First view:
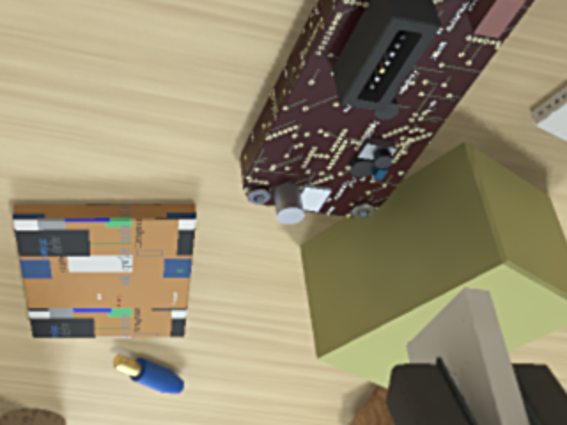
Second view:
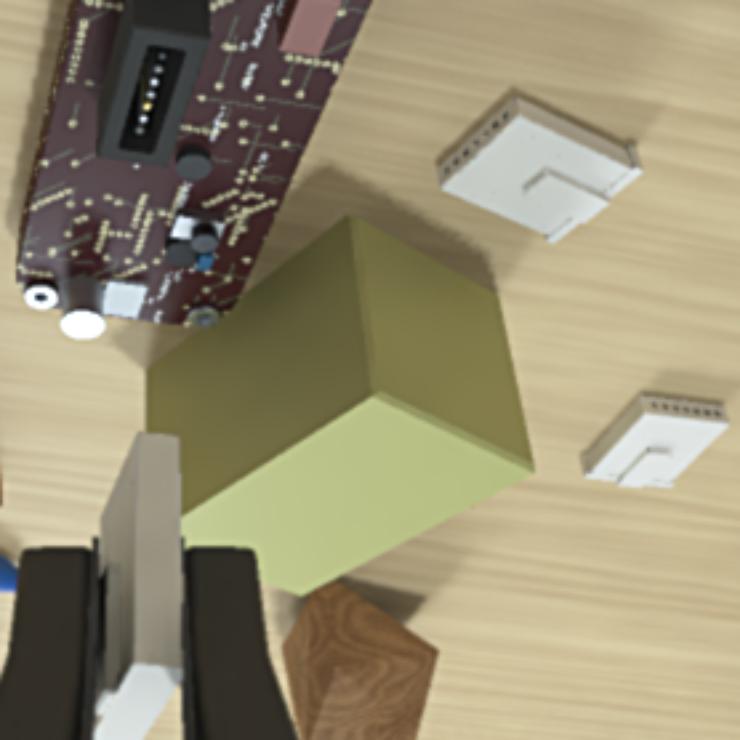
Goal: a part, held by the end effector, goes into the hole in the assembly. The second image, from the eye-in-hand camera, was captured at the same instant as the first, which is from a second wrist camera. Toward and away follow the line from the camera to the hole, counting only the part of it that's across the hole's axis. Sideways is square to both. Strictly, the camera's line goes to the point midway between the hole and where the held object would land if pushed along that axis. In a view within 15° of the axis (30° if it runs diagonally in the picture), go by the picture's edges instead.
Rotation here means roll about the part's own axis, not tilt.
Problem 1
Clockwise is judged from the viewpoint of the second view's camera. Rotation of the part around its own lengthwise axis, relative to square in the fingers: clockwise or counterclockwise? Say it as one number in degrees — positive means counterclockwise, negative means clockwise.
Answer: -13.1
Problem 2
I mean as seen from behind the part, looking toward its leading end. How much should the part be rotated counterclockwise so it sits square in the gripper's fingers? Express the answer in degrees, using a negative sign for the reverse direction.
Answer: 13.1
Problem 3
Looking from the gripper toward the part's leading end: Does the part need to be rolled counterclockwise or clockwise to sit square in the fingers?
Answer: Counterclockwise
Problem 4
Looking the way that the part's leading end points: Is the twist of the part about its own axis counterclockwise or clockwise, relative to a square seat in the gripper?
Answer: Clockwise
